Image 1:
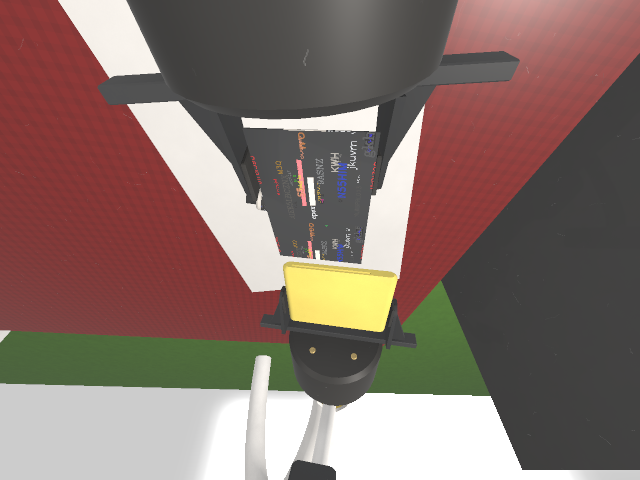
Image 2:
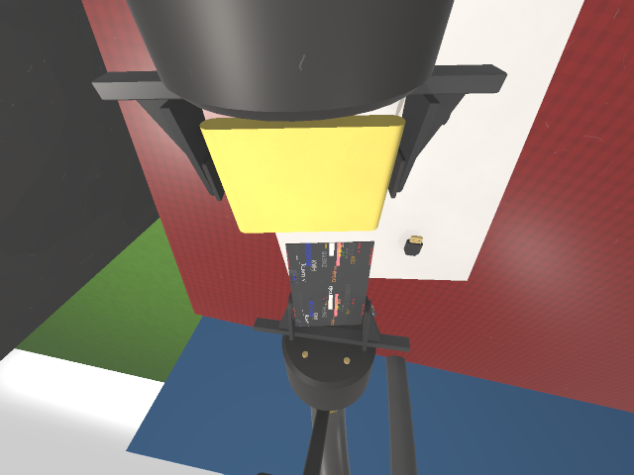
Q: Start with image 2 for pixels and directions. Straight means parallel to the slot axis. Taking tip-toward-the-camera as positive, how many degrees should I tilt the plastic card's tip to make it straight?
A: 13 degrees

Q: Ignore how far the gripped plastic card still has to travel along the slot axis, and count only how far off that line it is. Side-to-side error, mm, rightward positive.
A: 7 mm

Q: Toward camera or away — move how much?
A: 2 mm away from the camera.

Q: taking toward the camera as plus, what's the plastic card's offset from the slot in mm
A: +2 mm
